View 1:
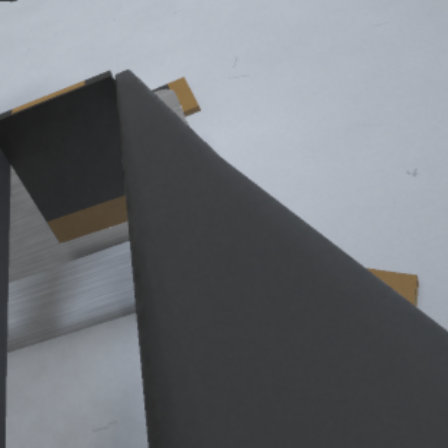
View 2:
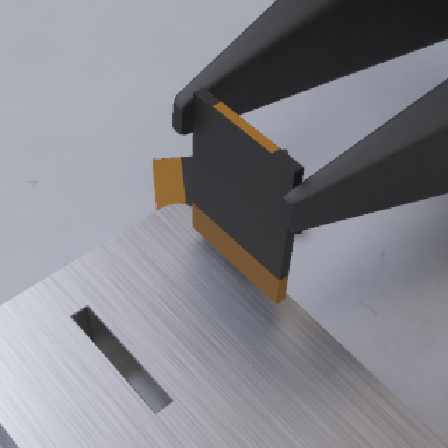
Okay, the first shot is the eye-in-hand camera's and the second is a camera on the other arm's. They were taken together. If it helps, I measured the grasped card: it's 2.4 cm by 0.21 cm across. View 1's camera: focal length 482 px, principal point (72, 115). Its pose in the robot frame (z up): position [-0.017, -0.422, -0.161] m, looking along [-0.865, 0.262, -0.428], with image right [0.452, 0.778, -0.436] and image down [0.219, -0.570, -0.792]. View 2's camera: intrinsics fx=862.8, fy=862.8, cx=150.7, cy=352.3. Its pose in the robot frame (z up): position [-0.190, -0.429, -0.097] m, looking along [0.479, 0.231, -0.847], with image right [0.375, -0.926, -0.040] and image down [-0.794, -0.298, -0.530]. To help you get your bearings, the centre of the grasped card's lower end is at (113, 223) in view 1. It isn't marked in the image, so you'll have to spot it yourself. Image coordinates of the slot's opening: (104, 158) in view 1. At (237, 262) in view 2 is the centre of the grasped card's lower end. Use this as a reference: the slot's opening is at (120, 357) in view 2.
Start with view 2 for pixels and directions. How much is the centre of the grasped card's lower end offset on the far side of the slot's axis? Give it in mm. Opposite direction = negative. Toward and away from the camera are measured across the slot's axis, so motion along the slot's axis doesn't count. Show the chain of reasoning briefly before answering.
View 2: lower end at (237, 262), slot at (120, 357)
View 1: lower end at (113, 223), slot at (104, 158)
Let g be the gap along the axis, d the offset away from view 2's camera, and s the offset to the right in view 2
s ≈ 21.6 mm
In view 2 it looks 14.5 mm out along the axis: 0.53 g + 0.84 d - 0.11 s = 14.5
In view 1 it looks -12.6 mm out along the axis: 0.85 g - 0.4 d - 0.34 s = -12.6
Solving: g = 2.5 mm, d = 18.5 mm
=> 18.5

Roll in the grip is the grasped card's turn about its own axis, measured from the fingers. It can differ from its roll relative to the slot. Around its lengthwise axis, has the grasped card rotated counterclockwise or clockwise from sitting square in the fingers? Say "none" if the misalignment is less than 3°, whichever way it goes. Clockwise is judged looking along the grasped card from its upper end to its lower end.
none

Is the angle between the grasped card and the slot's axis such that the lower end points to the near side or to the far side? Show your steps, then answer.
If it were straight, the grasped card would be seen about 38° from end-on
It's seen about 41° from end-on
Its upper end leans 41 - 38 = 3° to the far side, so its lower end points to the near side
=> Near side

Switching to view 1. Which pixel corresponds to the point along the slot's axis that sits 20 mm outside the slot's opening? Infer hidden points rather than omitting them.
(70, 95)

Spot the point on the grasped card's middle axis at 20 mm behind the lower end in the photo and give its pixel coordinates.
(74, 149)

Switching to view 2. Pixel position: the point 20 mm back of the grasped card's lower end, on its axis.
(242, 183)

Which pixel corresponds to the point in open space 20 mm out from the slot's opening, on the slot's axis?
(111, 290)

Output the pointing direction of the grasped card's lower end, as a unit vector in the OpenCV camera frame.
[0.04, 0.57, 0.82]

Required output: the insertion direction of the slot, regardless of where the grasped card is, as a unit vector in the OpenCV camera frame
[0.04, 0.53, 0.85]

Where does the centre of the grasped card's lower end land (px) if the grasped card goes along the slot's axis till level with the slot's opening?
(236, 270)

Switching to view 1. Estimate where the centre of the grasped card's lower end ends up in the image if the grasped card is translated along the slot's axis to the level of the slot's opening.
(118, 231)

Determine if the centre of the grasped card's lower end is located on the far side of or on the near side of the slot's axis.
Near side

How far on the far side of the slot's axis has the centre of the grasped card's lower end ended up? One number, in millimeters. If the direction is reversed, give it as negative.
-28.0
